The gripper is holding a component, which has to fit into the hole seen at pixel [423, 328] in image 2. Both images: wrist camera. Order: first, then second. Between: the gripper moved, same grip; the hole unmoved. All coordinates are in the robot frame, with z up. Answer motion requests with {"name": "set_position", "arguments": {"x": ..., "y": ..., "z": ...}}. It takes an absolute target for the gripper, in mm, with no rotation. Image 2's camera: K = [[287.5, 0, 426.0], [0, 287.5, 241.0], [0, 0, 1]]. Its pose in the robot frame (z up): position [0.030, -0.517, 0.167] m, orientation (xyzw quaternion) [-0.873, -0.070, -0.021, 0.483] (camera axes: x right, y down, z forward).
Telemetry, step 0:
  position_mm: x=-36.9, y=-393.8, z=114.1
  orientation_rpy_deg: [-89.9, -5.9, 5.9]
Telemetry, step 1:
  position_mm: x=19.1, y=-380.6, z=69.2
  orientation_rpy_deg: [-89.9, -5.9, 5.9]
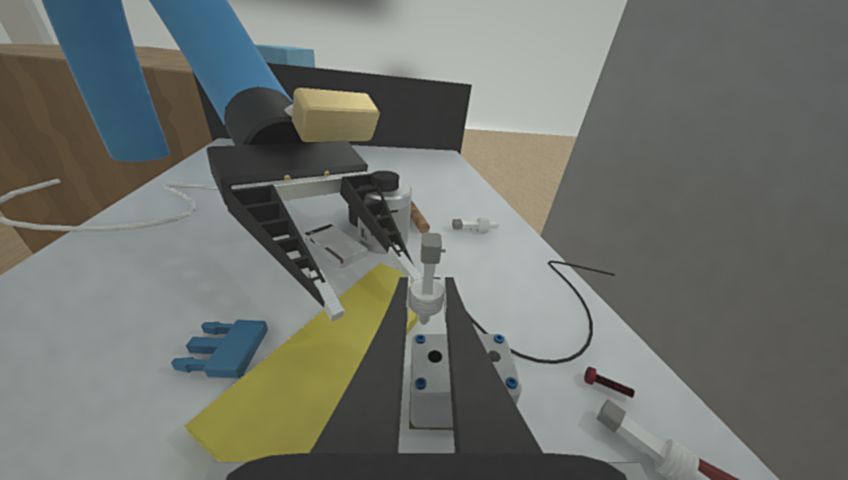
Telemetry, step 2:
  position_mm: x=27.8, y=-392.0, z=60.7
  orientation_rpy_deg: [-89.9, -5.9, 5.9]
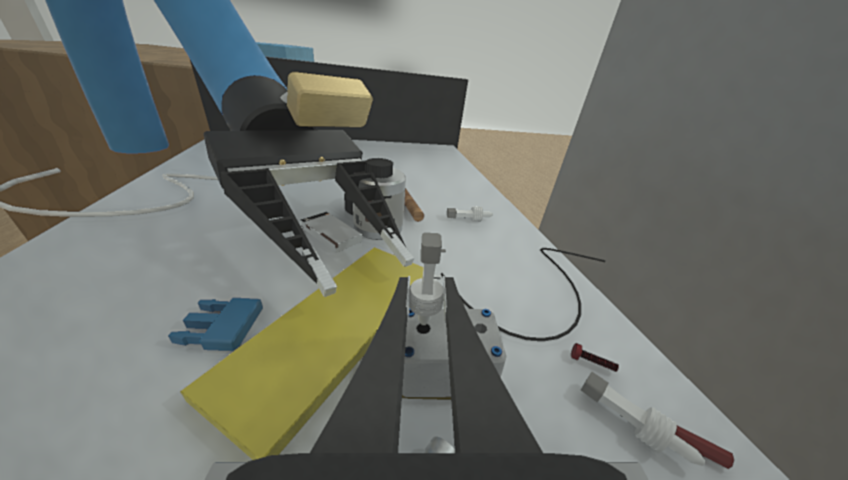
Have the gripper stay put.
{"name": "set_position", "arguments": {"x": 27.8, "y": -392.0, "z": 60.7}}
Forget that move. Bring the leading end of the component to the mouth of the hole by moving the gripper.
{"name": "set_position", "arguments": {"x": 28.1, "y": -394.9, "z": 59.4}}
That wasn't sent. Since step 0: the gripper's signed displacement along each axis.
x=64.7, y=1.8, z=-53.4
